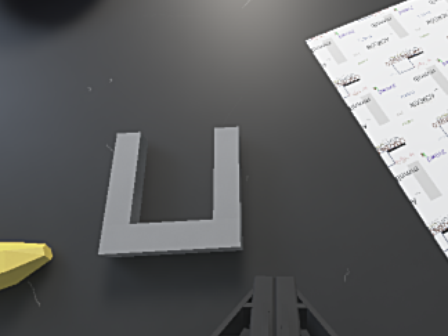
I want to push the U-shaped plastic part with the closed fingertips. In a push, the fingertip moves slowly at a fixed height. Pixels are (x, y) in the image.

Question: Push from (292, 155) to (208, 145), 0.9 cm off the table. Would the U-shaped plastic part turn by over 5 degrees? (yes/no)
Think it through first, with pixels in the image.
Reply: In the image, it goes mostly left.
The center of mass is at (176, 200).
The push's line passes above the center of mass.
Pushing left, above the center of mass, turns it counterclockwise.
Answer: yes
